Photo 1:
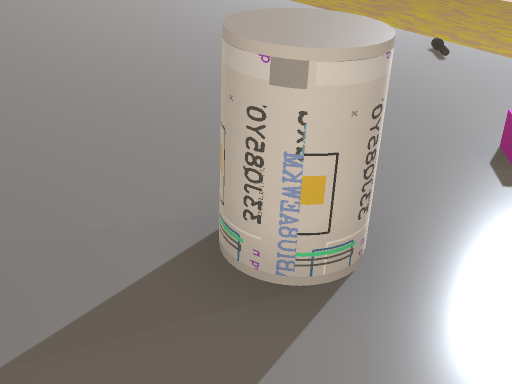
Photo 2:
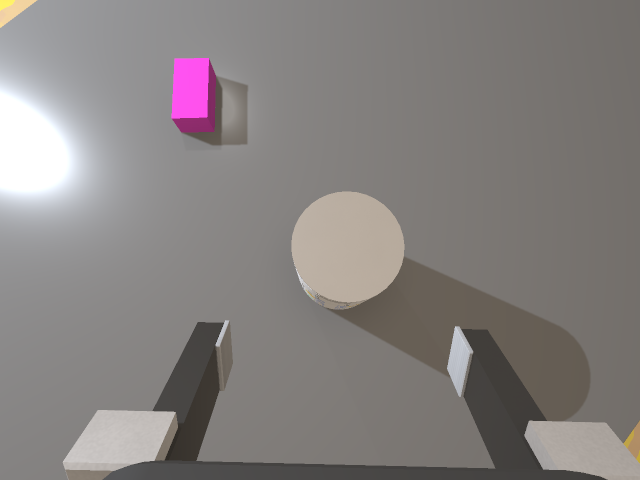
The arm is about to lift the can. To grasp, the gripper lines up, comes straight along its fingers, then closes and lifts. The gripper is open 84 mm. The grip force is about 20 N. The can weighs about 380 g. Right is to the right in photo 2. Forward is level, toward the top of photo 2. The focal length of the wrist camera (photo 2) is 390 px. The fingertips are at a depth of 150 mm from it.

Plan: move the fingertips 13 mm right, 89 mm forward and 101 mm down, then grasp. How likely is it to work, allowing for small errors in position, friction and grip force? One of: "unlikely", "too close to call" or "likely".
too close to call
